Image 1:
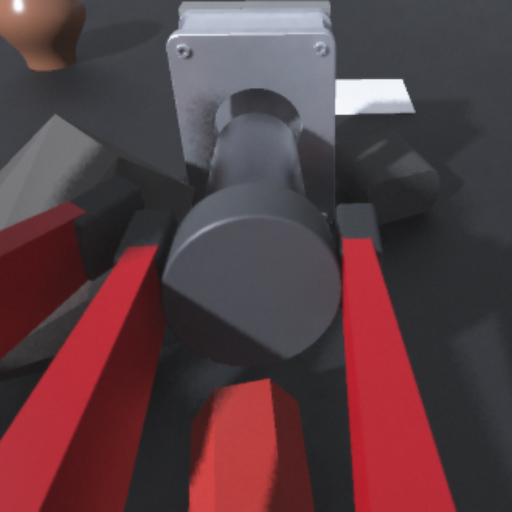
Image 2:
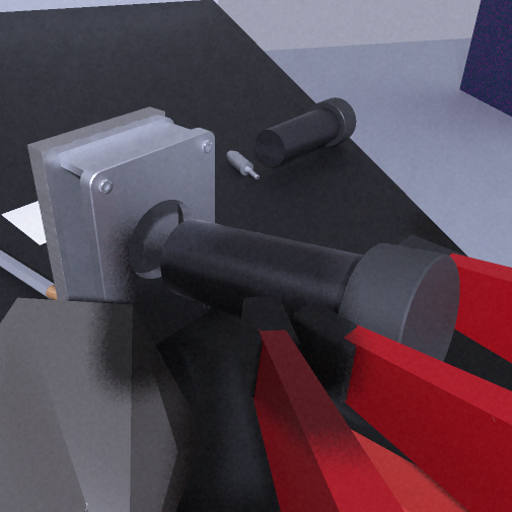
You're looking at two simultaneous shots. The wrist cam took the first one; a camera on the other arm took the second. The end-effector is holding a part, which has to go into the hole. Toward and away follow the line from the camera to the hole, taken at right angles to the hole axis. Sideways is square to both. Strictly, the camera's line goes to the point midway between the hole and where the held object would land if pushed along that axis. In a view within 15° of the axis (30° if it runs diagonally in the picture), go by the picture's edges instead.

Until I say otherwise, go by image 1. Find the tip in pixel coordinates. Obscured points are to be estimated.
(256, 150)
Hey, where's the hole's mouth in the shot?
(258, 127)
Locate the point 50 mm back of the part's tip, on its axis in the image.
(255, 216)
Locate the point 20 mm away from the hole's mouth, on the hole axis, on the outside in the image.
(255, 155)
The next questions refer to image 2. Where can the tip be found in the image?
(188, 257)
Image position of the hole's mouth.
(162, 240)
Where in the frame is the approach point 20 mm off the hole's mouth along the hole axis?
(199, 260)
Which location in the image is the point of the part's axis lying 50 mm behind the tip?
(308, 291)
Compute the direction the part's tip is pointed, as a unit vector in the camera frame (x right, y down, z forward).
[-0.68, -0.18, 0.71]
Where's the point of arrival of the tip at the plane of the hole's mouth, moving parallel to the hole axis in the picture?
(162, 242)
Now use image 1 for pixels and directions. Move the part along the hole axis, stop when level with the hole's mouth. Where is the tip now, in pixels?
(258, 130)
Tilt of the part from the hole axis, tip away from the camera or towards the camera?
Away
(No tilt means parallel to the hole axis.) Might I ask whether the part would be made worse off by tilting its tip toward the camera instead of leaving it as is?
No
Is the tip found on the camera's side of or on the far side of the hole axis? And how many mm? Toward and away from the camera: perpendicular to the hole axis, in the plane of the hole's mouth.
Far side, 1.2 mm
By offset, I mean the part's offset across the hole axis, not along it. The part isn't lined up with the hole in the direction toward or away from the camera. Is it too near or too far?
Too far
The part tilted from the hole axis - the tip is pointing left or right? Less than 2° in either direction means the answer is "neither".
neither
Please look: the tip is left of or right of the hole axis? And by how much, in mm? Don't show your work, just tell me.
Right, 0.2 mm
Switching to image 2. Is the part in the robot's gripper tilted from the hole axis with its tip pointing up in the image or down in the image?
Down
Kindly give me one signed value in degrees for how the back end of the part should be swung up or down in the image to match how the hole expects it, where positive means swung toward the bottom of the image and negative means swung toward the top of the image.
+10°
